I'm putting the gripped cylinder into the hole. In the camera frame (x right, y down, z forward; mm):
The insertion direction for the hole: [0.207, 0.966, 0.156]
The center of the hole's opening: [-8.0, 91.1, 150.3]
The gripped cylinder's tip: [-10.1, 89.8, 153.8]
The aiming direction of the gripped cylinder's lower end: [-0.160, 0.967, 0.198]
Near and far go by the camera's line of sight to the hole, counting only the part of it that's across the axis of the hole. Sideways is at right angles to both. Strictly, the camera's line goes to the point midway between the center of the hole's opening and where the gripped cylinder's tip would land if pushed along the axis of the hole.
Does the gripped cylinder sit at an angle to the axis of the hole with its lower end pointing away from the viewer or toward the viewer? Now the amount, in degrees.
8° away
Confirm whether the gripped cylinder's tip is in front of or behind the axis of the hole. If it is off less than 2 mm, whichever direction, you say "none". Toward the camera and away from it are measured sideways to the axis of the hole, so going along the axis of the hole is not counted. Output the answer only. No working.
Behind
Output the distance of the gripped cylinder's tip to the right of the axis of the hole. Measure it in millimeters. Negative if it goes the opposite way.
-1.1
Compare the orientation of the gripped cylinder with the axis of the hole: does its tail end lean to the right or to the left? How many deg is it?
20° right
